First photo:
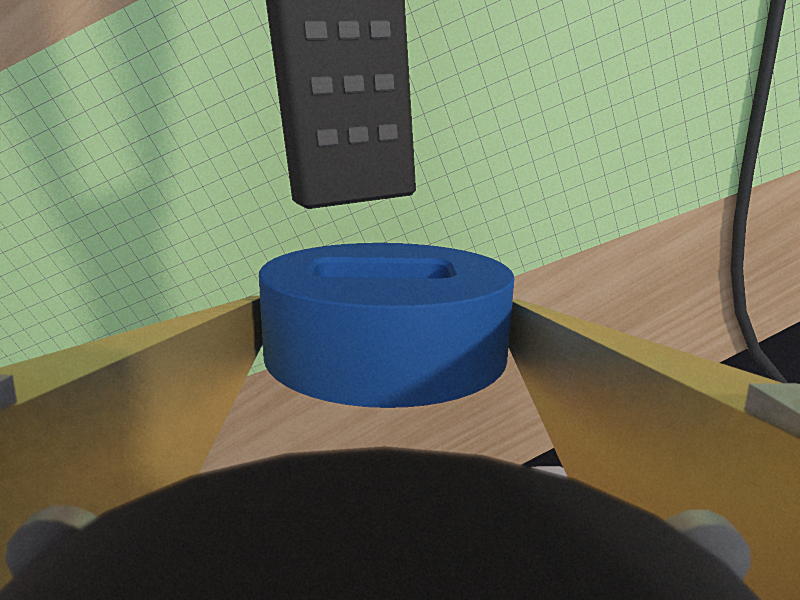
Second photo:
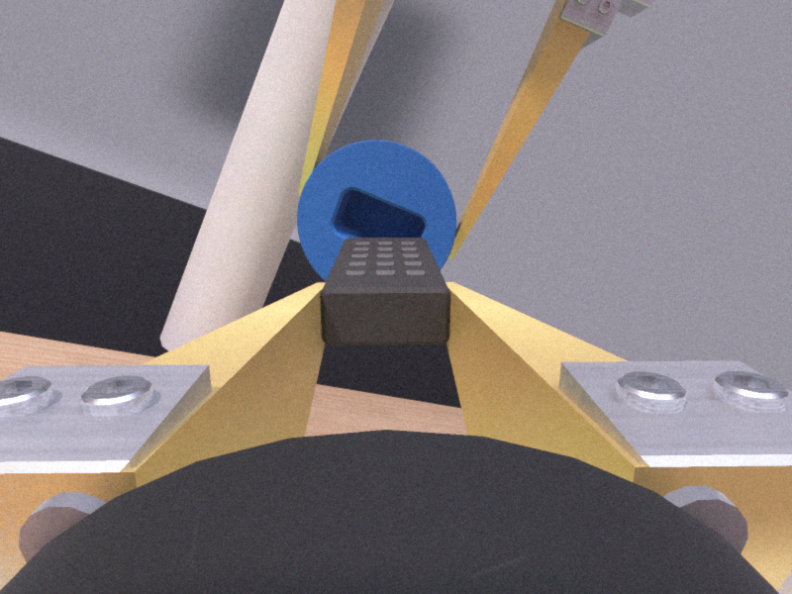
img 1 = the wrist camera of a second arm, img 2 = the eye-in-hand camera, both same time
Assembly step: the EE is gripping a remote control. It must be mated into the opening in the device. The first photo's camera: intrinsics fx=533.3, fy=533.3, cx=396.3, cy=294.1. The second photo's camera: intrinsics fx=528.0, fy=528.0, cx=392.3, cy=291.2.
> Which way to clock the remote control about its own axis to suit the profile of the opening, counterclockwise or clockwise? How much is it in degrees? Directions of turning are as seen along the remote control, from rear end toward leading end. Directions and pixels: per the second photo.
22.3° clockwise

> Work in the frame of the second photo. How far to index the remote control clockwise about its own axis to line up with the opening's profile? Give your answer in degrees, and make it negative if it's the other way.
22.3

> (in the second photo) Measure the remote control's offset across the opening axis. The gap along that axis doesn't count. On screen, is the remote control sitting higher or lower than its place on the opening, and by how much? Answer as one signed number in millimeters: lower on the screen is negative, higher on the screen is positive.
-9.9 mm

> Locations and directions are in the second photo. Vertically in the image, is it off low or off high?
Low

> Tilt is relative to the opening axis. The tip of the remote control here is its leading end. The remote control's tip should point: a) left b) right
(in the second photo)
b

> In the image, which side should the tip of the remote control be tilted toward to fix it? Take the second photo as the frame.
Right
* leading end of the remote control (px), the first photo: [354, 199]
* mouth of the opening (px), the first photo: [381, 266]
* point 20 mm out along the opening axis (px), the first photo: [382, 192]
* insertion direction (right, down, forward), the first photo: [-0.02, 0.96, 0.29]
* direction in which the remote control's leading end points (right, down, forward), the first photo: [0.07, 0.95, 0.31]
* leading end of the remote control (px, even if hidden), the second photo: [385, 256]
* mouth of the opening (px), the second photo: [378, 225]
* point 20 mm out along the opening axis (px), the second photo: [373, 231]
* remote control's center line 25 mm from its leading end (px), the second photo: [385, 269]
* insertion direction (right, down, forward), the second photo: [0.08, -0.24, 0.97]
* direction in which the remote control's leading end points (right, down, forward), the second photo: [-0.01, -0.25, 0.97]
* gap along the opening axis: 17.1 mm
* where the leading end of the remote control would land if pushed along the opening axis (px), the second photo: [389, 249]
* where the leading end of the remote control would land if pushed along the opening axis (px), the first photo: [354, 260]
